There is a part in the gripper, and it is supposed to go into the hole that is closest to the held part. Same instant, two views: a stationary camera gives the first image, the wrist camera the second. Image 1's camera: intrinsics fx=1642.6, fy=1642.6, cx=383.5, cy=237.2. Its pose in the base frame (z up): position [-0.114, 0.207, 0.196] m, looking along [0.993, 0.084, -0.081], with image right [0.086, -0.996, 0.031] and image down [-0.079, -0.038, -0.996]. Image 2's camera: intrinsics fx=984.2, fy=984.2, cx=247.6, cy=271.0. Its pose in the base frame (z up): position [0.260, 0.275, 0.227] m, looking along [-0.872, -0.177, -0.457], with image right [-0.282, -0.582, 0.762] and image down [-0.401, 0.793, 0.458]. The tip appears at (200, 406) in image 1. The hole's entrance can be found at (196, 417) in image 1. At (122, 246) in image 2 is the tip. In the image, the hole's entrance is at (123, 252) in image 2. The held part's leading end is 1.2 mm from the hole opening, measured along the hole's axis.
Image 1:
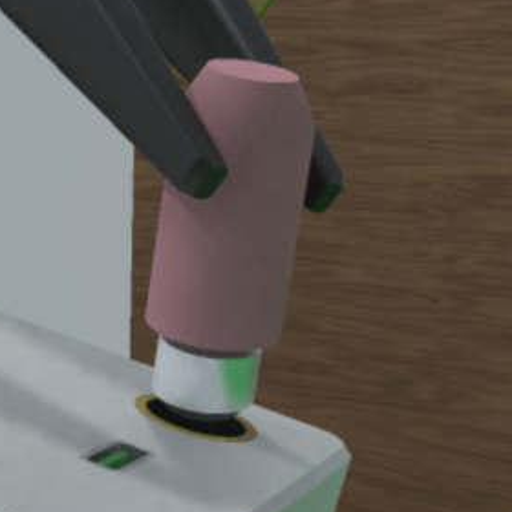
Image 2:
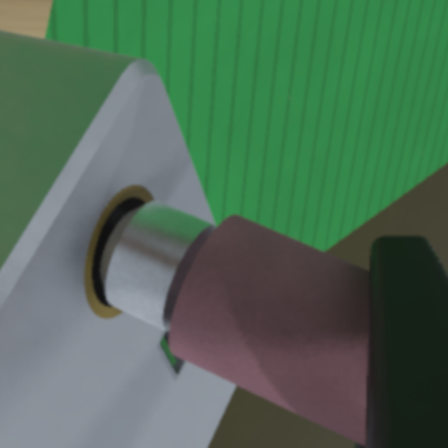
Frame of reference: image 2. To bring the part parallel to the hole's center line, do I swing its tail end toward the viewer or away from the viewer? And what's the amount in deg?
6° toward
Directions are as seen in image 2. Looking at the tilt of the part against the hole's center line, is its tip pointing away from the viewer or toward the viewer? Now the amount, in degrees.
6° toward
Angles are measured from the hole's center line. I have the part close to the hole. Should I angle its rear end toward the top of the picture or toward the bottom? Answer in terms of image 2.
Top
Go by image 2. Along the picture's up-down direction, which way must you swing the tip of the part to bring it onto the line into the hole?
Downward
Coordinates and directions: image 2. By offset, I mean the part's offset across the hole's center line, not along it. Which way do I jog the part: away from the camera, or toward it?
away
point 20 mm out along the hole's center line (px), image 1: (230, 298)
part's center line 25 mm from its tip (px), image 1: (223, 259)
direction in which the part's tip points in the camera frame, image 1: [-0.17, 0.94, 0.28]
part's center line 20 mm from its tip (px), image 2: (245, 302)
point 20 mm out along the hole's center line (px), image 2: (245, 287)
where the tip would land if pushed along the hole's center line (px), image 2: (115, 245)
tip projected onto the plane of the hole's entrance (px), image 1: (198, 413)
